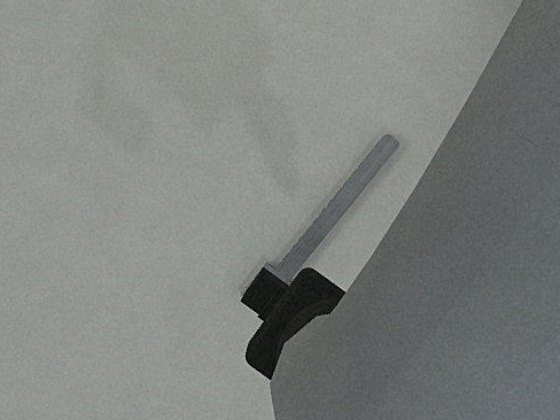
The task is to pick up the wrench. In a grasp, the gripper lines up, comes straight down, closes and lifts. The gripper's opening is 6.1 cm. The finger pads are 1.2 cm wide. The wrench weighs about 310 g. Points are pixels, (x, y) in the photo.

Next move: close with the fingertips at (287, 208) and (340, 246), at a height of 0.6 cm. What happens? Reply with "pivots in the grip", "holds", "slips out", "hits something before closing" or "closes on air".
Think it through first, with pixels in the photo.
Way in: clear.
The fingers overlap it by 0.4 cm from their tips.
Width at the pads: 1.7 cm
Once gripped, the pads press on it head-on.
Weight: about 310 g
Center of mass: (318, 230), 0.1 cm horizontally from the middle of where it's gripped
The pads can hold that.
Answer: holds
